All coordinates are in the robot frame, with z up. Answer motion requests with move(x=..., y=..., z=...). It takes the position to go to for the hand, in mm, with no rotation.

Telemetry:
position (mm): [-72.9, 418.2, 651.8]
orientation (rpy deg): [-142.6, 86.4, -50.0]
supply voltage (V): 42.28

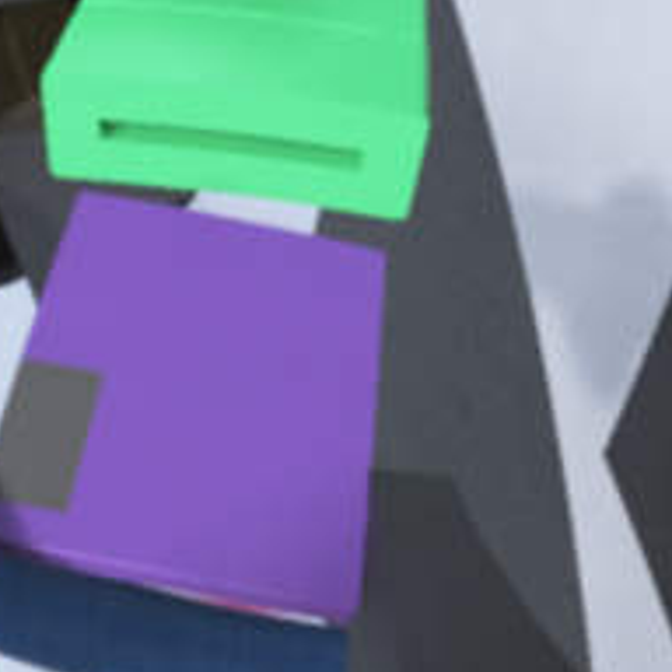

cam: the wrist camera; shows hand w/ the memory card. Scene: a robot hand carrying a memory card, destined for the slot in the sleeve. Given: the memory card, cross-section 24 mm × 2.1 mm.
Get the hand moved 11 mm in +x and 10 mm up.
move(x=-61.9, y=418.2, z=661.8)
